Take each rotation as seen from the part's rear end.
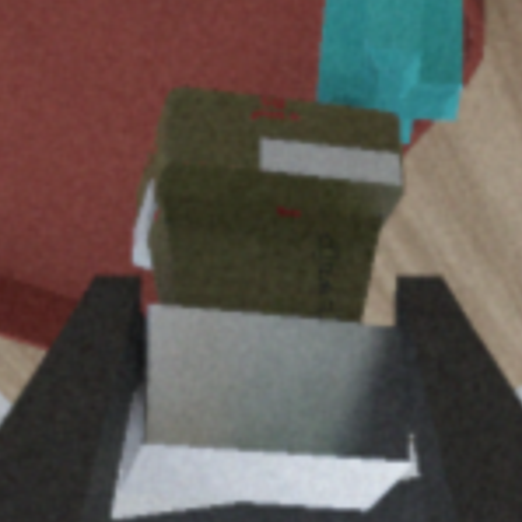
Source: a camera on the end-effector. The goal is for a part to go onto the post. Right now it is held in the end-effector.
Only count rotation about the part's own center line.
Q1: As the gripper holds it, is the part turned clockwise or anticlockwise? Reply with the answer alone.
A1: Clockwise
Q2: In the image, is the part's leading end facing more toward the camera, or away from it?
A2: Away
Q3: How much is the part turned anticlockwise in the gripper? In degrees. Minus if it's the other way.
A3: -13
